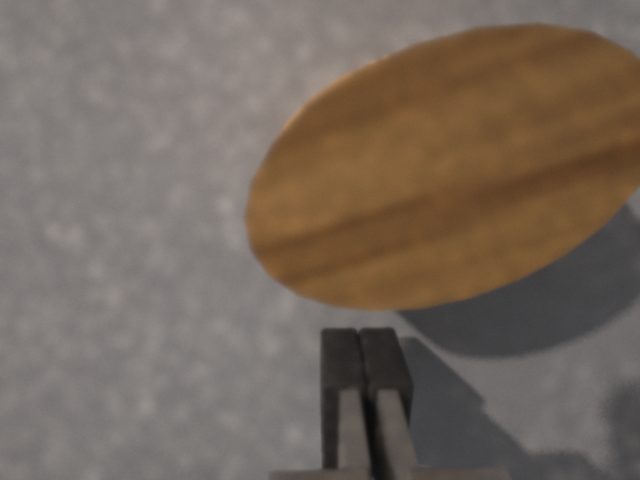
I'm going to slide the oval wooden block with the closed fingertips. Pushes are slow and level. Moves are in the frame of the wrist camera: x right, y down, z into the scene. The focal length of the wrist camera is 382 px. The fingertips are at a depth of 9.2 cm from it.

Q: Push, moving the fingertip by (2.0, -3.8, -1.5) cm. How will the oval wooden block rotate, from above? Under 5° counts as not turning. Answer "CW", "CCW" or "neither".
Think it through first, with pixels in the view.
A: The push goes from (355, 371) to (459, 209).
In the view, it goes mostly up.
The center of mass is at (416, 164). Projected to the push's height, it's at (404, 156).
The push's line passes right of the center of mass.
Pushing up, right of the center of mass, turns it counterclockwise.
Answer: CCW
